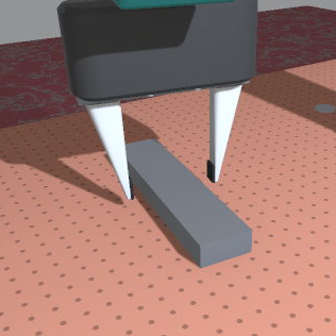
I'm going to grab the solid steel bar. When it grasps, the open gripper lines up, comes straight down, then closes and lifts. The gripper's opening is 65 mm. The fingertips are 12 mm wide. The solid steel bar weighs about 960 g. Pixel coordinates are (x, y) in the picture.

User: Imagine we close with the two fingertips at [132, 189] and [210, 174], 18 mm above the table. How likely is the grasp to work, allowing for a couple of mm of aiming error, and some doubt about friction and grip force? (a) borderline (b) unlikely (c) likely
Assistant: a
